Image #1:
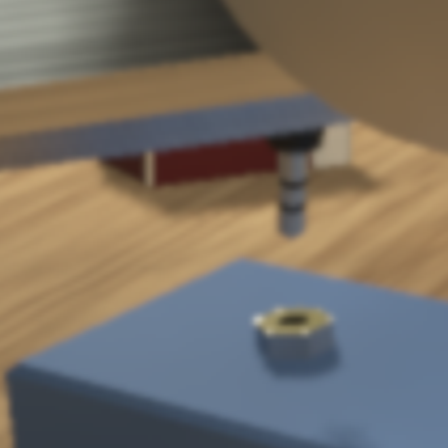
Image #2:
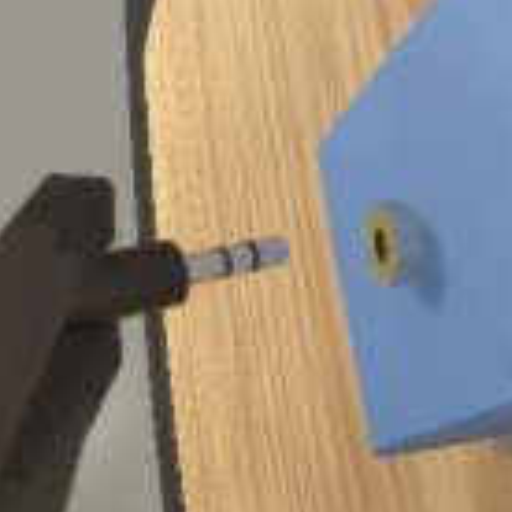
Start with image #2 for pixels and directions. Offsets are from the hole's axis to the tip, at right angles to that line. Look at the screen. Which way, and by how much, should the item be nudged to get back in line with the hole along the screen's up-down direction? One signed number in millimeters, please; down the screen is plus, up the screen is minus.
+1 mm
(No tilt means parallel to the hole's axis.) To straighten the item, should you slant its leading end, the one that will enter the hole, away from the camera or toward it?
toward
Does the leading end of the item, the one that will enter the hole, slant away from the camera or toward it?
away
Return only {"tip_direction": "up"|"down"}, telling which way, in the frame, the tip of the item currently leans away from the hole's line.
{"tip_direction": "up"}
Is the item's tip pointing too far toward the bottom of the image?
No
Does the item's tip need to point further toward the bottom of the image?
Yes
